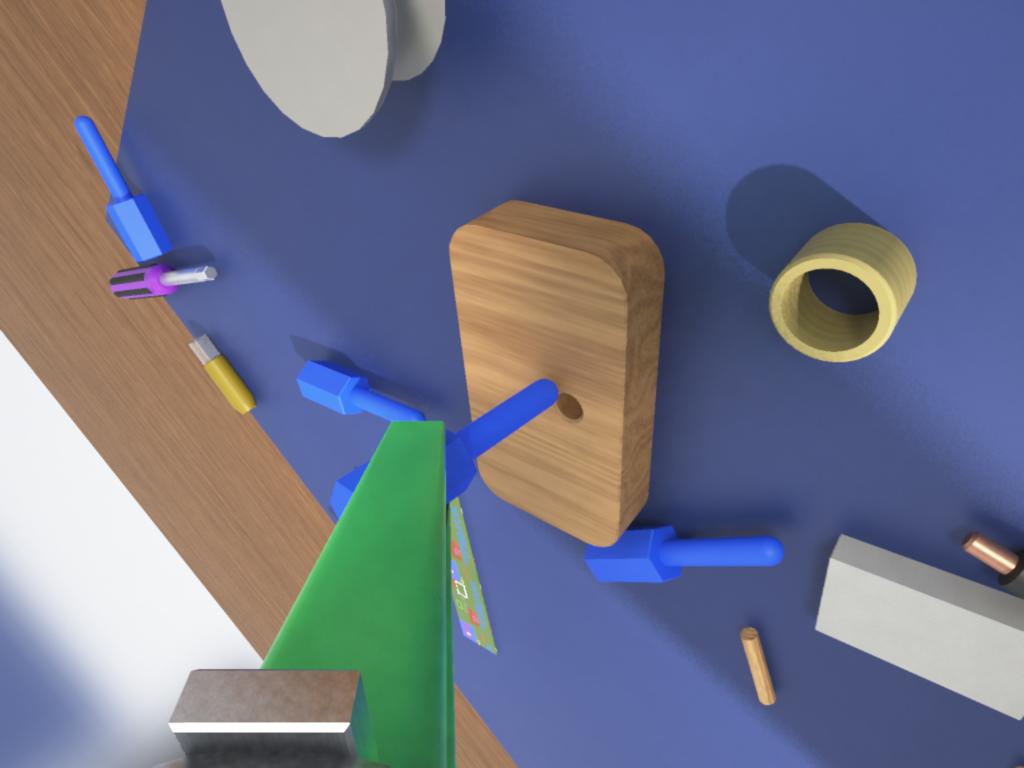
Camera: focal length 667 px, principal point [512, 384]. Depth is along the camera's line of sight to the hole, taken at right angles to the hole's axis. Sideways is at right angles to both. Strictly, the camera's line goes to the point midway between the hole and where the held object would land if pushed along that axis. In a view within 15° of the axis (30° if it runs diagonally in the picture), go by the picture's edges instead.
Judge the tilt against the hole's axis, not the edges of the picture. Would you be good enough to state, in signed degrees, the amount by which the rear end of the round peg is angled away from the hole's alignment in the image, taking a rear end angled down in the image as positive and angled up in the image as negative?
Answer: -6°
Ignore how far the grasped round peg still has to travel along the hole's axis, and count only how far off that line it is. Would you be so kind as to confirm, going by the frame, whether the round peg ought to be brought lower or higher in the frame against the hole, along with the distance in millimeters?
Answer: Lower, 8 mm
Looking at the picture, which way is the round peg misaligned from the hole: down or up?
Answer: Up
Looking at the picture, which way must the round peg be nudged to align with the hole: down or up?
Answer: Down
